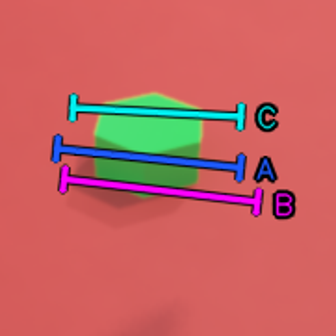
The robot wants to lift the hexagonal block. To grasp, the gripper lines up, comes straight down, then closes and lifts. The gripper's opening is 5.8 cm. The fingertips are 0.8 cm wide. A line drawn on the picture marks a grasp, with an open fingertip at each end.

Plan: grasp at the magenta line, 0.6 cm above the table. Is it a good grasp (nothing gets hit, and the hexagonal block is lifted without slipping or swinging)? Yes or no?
No
